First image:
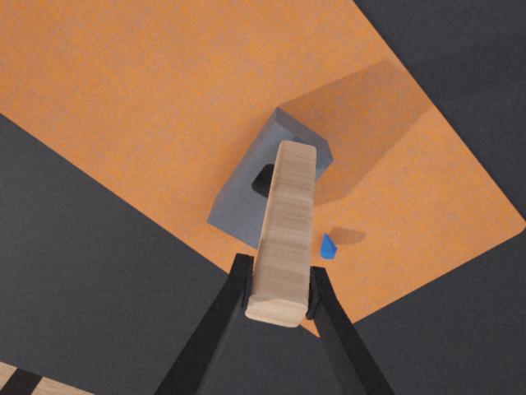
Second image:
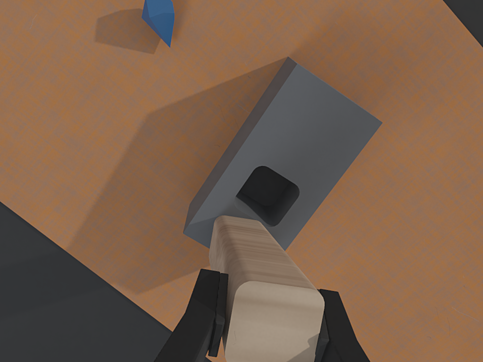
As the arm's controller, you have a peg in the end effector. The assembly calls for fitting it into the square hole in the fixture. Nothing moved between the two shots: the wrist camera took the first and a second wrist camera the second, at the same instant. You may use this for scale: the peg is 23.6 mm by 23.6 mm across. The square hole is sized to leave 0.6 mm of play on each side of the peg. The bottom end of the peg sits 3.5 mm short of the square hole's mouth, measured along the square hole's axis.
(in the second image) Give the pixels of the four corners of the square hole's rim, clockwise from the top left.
(259, 161), (304, 189), (273, 230), (229, 204)

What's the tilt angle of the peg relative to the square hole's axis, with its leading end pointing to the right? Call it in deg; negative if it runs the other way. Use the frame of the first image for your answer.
+6

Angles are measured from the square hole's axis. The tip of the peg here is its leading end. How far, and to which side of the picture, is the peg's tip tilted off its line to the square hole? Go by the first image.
6° to the right

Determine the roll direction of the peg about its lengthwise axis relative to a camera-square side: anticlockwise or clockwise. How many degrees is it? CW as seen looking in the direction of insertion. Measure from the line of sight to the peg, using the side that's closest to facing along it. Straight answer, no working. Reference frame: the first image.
clockwise, 7°

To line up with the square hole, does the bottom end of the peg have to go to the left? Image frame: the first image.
yes

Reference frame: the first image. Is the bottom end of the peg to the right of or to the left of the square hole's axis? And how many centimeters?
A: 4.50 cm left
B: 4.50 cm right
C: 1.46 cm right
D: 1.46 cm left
C

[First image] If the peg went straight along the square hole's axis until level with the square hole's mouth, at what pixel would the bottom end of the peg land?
(295, 155)

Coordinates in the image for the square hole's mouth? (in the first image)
(273, 183)

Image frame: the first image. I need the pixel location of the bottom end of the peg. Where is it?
(295, 157)

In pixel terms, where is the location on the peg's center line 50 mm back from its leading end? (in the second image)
(249, 271)

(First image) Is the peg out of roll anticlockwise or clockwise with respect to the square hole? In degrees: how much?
anticlockwise, 23°

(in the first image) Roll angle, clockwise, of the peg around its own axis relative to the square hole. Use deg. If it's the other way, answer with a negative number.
-23

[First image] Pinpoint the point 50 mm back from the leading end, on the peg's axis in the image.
(287, 215)

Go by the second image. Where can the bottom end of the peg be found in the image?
(236, 242)

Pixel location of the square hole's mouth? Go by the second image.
(266, 197)

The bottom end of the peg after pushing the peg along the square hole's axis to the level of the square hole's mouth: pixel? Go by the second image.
(236, 238)

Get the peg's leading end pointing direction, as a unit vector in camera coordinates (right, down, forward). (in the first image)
[0.15, -0.70, 0.70]

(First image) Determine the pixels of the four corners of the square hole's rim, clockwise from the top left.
(268, 161), (298, 179), (277, 204), (248, 187)

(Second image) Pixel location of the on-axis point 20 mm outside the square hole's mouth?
(269, 214)

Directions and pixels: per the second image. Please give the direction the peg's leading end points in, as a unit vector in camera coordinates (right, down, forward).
[-0.11, -0.09, 0.99]

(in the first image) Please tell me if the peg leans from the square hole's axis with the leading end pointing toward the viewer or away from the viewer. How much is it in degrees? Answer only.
toward, 14°

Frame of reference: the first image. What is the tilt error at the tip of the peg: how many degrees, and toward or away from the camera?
14° toward the camera

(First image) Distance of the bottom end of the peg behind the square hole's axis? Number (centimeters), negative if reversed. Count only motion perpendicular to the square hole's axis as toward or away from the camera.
-2.11

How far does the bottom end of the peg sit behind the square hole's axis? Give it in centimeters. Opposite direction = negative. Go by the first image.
-2.11

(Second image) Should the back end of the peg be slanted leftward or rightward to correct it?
It should be slanted leftward.

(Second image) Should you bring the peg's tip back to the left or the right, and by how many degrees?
The right, 6°
